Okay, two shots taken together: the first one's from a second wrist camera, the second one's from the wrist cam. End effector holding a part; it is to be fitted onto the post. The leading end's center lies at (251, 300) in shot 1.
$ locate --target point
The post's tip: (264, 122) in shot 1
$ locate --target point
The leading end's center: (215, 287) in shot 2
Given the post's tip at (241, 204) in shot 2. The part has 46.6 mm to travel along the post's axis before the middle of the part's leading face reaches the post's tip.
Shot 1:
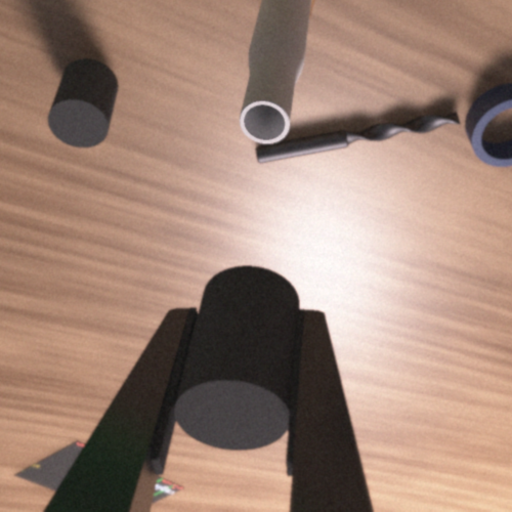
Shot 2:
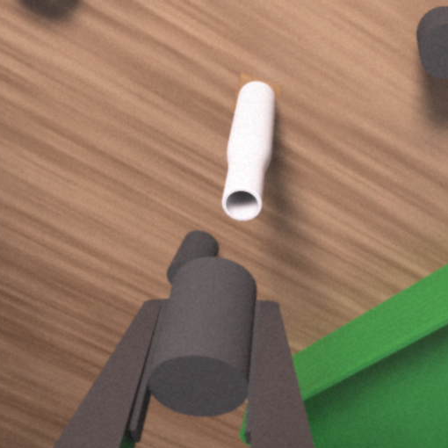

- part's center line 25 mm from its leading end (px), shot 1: (233, 414)
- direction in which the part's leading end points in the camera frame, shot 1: [0.00, -0.63, 0.78]
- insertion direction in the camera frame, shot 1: [0.01, -0.67, 0.74]
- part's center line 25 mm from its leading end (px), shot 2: (199, 385)
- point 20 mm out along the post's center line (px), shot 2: (236, 246)
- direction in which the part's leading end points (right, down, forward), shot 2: [0.00, -0.63, 0.78]
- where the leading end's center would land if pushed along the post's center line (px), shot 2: (234, 177)
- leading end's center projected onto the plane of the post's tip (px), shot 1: (274, 155)

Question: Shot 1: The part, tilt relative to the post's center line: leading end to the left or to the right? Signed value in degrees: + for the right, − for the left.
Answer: 0

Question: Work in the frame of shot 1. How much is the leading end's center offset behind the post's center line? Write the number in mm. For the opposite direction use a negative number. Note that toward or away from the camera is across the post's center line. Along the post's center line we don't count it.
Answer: 8.4

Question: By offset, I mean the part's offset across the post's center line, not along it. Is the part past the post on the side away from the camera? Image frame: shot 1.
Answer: Yes

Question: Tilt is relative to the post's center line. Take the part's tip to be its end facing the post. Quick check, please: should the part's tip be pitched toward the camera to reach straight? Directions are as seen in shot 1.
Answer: Yes

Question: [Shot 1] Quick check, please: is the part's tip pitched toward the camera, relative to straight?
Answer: No

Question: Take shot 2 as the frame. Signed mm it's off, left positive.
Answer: 3.2 mm

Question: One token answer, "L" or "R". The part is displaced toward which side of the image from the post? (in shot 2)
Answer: L
